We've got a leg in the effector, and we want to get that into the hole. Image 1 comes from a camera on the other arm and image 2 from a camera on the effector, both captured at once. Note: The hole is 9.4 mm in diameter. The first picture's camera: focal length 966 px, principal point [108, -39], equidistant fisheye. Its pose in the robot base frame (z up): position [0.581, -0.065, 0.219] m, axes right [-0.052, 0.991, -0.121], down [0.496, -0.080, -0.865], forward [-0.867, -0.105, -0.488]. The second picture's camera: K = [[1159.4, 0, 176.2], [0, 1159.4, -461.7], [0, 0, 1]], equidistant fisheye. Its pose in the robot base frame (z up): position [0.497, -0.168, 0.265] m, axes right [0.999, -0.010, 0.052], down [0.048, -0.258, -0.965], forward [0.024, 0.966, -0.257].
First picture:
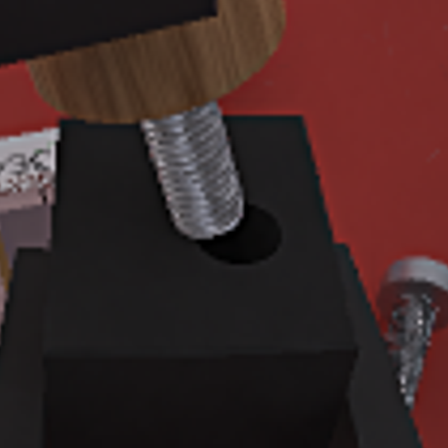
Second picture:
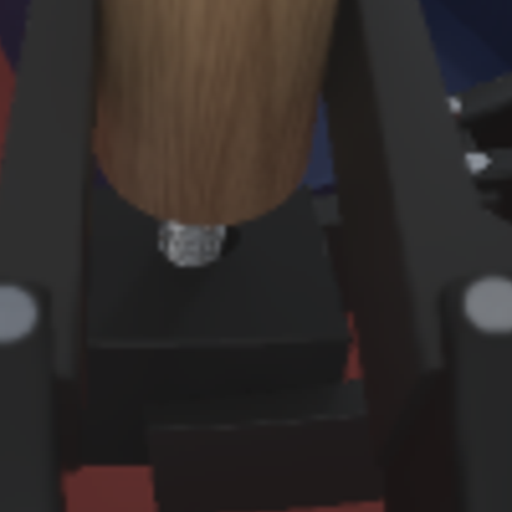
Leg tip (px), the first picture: [209, 214]
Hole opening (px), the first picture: [238, 232]
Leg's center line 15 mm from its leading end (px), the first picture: [177, 107]
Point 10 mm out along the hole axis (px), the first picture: [246, 163]
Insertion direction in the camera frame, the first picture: [0.00, 0.87, 0.50]
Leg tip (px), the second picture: [191, 243]
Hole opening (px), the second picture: [203, 234]
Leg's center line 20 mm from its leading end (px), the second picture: [201, 156]
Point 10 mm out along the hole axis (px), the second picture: [208, 178]
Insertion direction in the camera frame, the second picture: [-0.05, 0.99, 0.14]
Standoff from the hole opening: 1.1 mm
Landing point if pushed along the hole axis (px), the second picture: [191, 249]
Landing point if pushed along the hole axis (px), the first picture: [208, 221]
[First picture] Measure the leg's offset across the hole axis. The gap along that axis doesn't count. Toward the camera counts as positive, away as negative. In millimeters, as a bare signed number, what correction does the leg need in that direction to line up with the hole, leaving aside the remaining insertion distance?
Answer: 1.3
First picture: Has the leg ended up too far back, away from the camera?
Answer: Yes
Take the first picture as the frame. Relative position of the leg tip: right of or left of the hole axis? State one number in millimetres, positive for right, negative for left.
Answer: -3.3
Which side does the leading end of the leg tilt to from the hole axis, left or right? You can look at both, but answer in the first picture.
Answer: Right
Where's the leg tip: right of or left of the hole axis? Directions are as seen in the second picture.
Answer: Left
